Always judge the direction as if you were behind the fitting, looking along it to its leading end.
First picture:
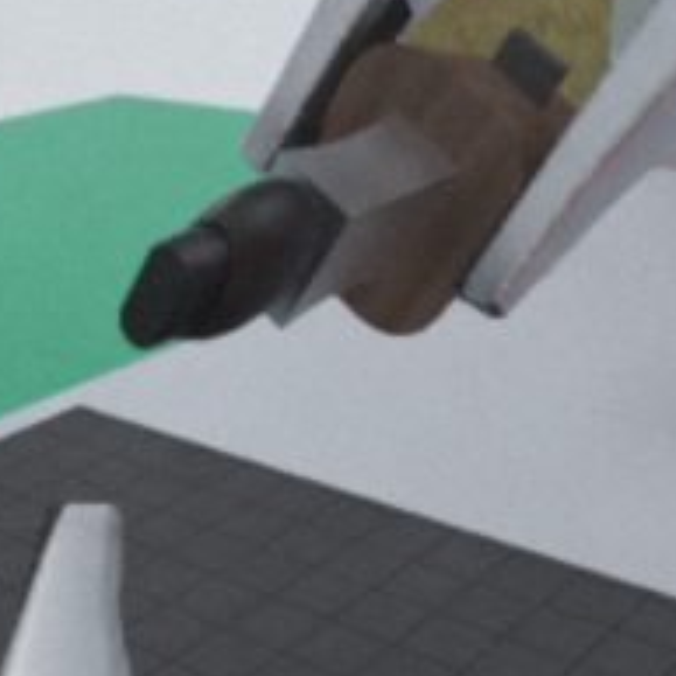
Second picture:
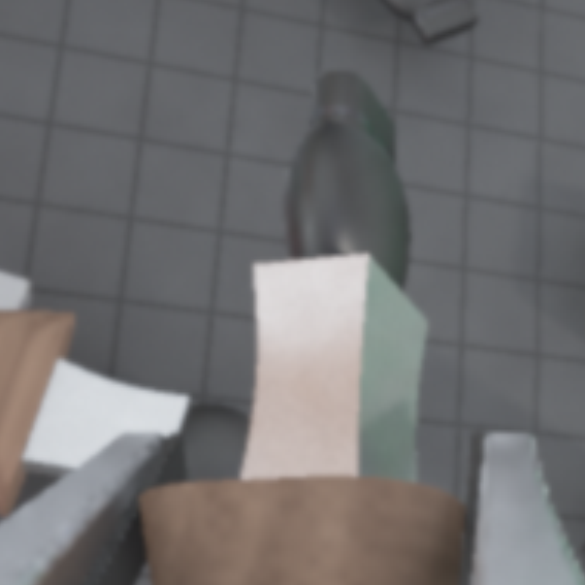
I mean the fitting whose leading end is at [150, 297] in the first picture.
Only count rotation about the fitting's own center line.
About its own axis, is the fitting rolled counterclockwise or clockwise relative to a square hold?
Counterclockwise
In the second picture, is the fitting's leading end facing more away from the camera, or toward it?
Away
